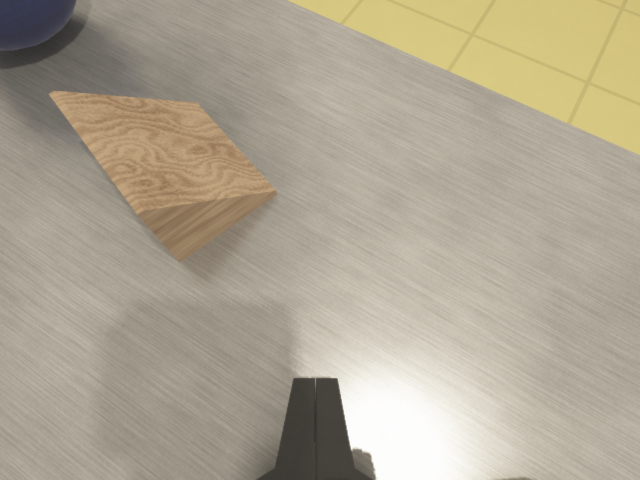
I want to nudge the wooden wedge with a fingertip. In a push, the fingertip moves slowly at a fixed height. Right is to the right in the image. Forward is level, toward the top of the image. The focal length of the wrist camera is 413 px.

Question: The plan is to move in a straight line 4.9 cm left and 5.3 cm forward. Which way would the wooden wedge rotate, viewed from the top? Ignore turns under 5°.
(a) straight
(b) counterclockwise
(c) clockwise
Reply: c

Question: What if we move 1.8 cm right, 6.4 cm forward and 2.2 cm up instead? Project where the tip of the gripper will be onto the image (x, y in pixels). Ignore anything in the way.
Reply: [373, 167]

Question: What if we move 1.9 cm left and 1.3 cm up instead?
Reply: [245, 391]

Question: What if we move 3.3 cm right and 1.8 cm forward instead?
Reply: [419, 332]

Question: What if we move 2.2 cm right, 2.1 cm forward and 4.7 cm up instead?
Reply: [420, 276]
